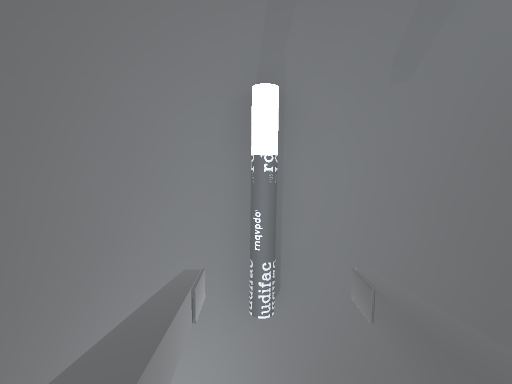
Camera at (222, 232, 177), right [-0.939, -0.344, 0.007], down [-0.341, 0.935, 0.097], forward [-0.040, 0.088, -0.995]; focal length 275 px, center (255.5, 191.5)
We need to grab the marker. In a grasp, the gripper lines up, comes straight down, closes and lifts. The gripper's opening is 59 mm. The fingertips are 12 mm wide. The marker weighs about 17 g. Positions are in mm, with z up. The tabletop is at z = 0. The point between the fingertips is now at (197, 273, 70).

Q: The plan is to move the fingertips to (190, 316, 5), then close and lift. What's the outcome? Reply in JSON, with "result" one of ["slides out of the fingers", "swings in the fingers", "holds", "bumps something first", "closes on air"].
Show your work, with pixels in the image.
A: Open fingertips: (211, 303) and (301, 303)
Their height above the table: 5 mm
Way in: clear.
The fingers overlap it by 11 mm from their tips.
Width at the pads: 15 mm
Once gripped, the pads press on it head-on.
Weight: about 17 g
Center of mass: (263, 203), 67 mm horizontally from the middle of where it's gripped
The pads can hold that.
Answer: {"result": "holds"}

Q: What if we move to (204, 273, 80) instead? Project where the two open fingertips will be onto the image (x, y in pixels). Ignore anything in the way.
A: (181, 287) and (341, 287)

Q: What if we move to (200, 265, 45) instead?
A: (212, 244) and (332, 245)

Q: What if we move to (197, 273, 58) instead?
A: (210, 270) and (341, 271)

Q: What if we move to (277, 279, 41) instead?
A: (59, 216) and (177, 216)
